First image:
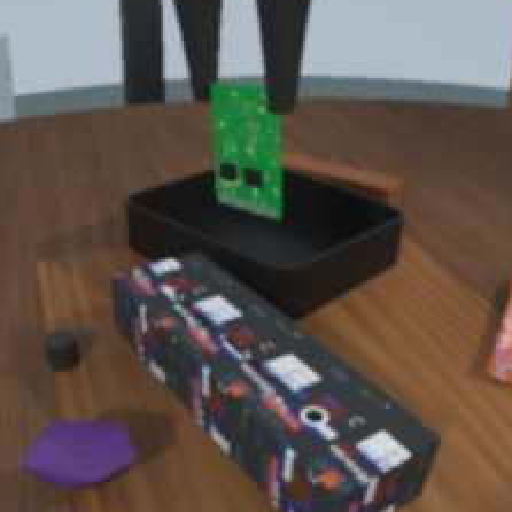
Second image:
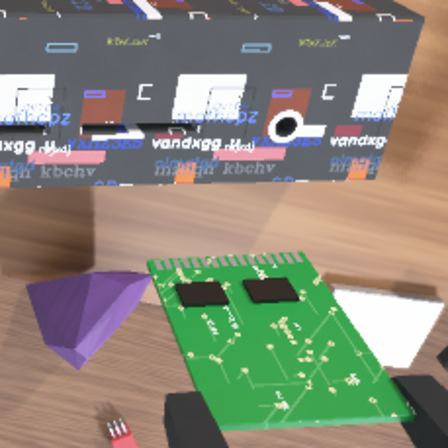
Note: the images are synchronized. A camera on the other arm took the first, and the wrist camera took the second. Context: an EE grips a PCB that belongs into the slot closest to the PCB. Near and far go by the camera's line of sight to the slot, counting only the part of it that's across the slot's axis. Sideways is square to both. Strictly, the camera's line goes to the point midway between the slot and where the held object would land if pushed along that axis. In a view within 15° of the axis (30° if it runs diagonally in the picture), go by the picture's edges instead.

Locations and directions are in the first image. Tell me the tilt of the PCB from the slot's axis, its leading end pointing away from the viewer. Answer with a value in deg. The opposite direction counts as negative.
-5
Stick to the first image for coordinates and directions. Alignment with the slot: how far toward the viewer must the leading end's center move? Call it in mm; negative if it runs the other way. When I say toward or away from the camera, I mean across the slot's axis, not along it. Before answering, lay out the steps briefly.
The first image: leading end at (248, 209), slot at (246, 355)
The second image: leading end at (224, 258), slot at (141, 128)
Let g be the gap along the axis, d the offset away from the first image's camera, and s the offset to the right in the first image
s ≈ -1.5 mm
In the first image it looks 54.2 mm out along the axis: 0.81 g + 0.59 d = 54.2
In the second image it looks 33.2 mm out along the axis: 0.56 g - 0.81 d - 0.2 s = 33.2
Solving: g = 64.2 mm, d = 3.8 mm
So: 3.8
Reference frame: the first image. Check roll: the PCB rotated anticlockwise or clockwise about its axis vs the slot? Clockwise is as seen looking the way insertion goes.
Anticlockwise
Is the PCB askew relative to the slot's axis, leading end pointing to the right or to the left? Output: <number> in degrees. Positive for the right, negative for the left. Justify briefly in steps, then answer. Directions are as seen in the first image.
Leading end at (248, 209)
30 mm back along its center line: (244, 130)
If it were straight, that would be at (250, 132)
The difference has a component of 5.4 px to the left
At about 2.85 px/mm, that's 5.4 / 2.85 = 1.9 mm
Its rear end leans asin(1.9 / 30) = 4° that way, so its leading end points to the right
So: 4
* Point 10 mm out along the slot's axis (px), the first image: (247, 336)
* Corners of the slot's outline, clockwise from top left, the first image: (221, 336), (226, 335), (274, 376), (268, 378)
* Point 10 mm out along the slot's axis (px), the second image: (153, 144)
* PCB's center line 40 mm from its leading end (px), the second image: (297, 393)
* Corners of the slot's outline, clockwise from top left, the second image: (83, 125), (199, 123), (197, 131), (82, 133)
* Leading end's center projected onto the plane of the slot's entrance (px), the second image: (129, 125)
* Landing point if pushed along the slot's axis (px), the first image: (243, 350)
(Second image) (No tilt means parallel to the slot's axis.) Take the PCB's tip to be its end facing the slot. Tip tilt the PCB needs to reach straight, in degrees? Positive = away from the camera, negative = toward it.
-4°
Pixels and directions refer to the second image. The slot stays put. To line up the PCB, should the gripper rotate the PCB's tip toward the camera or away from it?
Rotate the tip 4° toward the camera.
